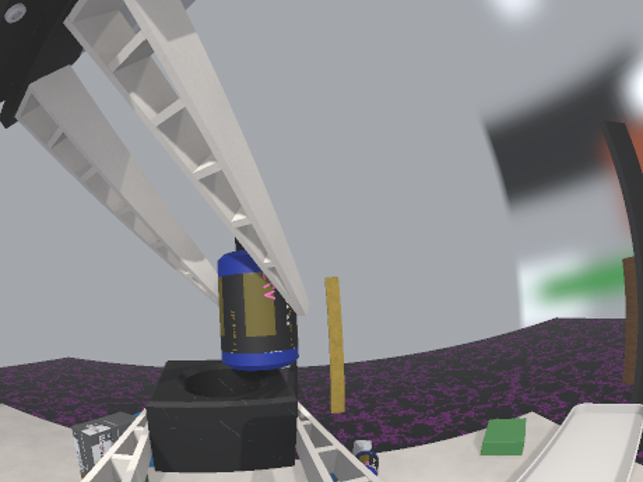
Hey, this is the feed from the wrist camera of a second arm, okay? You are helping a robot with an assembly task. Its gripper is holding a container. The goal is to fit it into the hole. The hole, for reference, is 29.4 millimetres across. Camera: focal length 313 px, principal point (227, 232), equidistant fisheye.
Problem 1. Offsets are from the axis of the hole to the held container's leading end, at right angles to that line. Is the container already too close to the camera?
No
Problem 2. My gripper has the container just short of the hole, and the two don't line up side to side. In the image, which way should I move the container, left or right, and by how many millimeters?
Left, 14.0 mm
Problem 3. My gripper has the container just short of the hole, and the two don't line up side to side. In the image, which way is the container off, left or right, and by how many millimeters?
Right, 14.0 mm
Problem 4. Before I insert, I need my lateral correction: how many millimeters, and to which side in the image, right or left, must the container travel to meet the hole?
14.0 mm, left
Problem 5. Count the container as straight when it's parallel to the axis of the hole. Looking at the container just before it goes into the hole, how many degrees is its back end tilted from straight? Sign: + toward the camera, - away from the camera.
-10.0°
